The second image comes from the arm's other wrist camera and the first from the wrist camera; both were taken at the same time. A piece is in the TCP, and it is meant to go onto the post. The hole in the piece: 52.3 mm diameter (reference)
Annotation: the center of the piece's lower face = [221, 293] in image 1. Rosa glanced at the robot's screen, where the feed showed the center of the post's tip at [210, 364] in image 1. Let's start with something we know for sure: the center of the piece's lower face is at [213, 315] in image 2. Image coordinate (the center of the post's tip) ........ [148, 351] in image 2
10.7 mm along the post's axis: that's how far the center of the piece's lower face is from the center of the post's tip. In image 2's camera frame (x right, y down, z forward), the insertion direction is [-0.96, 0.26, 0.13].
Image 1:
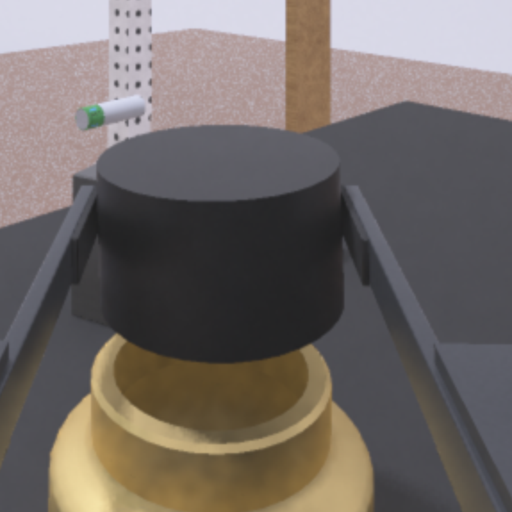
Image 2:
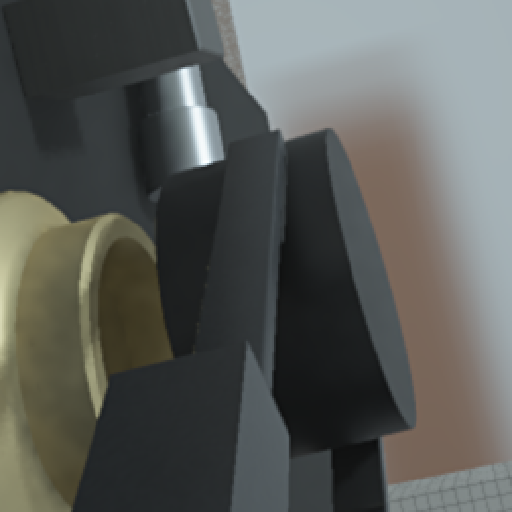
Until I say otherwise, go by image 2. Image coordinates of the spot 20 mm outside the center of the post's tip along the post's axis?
[254, 326]
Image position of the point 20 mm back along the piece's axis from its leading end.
[315, 287]
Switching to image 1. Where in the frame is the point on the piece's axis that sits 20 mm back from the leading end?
[218, 204]
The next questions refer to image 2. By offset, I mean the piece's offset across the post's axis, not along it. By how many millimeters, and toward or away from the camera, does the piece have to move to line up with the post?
8.8 mm toward the camera.
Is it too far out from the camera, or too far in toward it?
Too far out from the camera, 8.8 mm.
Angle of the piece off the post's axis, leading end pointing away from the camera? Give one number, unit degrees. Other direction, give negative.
+1.2
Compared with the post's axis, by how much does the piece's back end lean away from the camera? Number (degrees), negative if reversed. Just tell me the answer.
-1.2
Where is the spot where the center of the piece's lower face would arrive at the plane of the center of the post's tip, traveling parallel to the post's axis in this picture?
[159, 328]
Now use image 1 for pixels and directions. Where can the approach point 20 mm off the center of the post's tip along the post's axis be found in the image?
[210, 270]
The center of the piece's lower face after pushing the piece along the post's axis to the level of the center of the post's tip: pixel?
[221, 341]
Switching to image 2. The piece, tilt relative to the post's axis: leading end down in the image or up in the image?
down
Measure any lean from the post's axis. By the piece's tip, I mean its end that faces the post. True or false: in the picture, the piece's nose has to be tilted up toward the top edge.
True
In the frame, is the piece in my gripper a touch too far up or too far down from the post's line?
up
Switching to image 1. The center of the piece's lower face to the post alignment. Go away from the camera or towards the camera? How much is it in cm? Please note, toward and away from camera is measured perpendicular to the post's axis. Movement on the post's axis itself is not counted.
0.92 cm towards
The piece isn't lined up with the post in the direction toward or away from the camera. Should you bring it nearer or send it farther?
Nearer
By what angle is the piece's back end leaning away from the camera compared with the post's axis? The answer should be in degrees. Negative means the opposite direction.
0.0
